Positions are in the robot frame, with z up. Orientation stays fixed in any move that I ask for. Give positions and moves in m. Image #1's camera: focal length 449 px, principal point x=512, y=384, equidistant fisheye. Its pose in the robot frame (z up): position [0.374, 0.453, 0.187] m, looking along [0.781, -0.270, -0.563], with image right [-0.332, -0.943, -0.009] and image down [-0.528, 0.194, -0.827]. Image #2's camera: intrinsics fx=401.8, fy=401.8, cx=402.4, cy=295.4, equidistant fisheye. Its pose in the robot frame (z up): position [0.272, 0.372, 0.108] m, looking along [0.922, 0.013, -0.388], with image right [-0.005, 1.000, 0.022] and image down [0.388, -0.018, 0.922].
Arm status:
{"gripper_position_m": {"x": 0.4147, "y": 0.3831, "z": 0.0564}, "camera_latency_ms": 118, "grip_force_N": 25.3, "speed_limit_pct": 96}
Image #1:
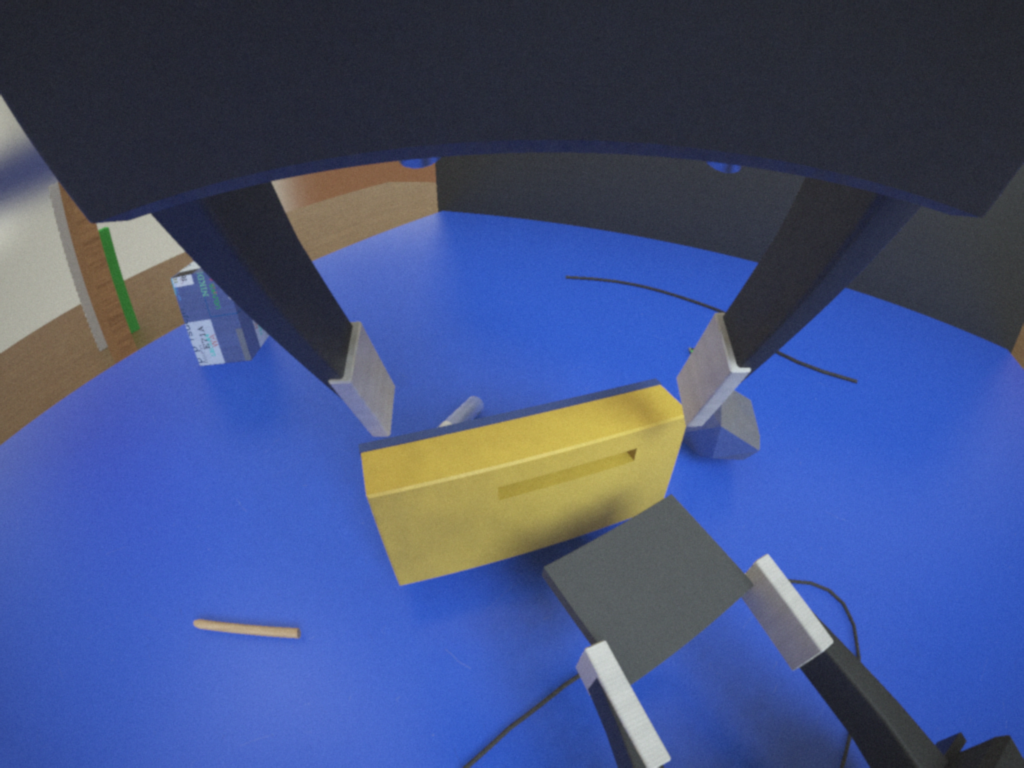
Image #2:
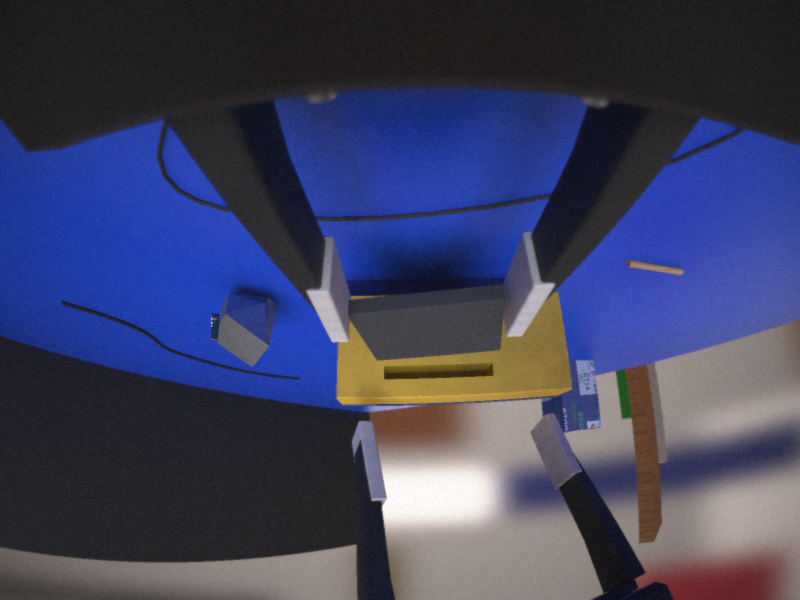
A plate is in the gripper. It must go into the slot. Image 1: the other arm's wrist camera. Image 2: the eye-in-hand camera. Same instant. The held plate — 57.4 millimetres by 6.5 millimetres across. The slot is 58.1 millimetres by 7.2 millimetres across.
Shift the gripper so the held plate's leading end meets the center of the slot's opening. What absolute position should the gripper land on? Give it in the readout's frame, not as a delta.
{"x": 0.4428, "y": 0.3862, "z": 0.0608}
